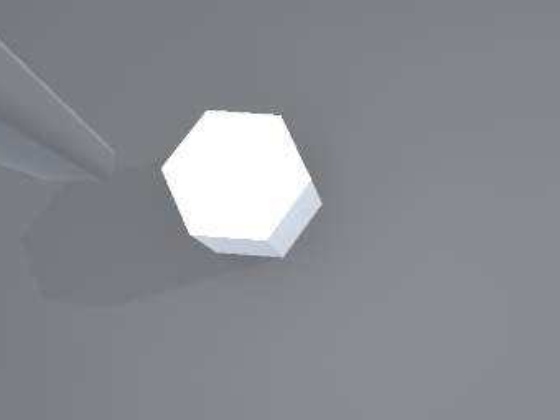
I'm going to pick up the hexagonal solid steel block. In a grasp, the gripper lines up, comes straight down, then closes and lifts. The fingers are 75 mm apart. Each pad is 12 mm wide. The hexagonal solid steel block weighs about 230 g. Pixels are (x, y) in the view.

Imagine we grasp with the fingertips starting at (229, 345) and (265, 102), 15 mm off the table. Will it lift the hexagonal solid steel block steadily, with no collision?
Yes.
